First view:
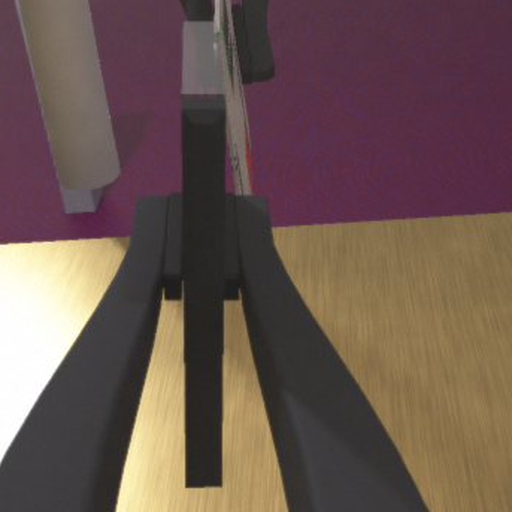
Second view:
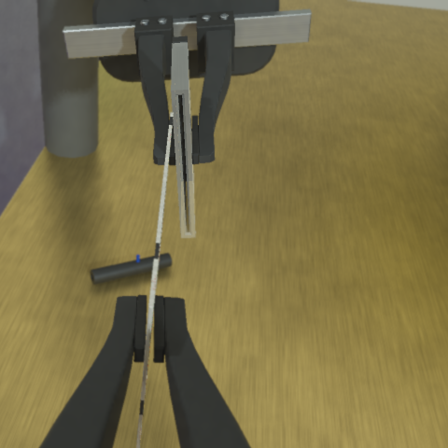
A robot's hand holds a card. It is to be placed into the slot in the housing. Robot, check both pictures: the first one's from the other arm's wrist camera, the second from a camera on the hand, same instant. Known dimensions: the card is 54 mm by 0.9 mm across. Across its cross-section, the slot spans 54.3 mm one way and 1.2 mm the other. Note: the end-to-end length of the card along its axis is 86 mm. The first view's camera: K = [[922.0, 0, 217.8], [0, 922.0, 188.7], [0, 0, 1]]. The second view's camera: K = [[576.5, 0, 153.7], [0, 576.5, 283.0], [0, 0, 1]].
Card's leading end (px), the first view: x=238, y=192
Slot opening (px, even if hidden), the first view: x=200, y=188
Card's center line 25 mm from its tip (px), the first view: x=236, y=134
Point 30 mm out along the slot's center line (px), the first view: x=198, y=125
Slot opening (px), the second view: x=184, y=171
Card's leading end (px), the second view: x=164, y=187
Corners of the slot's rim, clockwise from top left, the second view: x=178, y=99, x=182, y=99, x=189, y=231, x=186, y=231
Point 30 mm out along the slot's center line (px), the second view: x=184, y=227
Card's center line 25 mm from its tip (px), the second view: x=160, y=231
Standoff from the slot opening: 4 mm
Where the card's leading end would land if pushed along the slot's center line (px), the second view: x=165, y=179
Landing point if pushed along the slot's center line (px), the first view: x=239, y=202
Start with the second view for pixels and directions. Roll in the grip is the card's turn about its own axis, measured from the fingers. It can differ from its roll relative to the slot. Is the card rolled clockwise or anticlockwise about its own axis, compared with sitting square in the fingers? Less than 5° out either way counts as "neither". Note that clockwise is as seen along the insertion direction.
neither
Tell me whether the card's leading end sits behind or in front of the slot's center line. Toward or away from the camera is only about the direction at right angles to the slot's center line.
Behind
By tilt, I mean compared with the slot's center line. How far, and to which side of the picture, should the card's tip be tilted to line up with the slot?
2° to the left
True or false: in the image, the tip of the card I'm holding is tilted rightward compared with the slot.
True
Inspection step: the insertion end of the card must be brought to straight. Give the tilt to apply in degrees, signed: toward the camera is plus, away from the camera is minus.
3°
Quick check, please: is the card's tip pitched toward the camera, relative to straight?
No
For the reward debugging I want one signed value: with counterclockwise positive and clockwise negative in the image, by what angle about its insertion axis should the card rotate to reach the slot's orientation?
9°
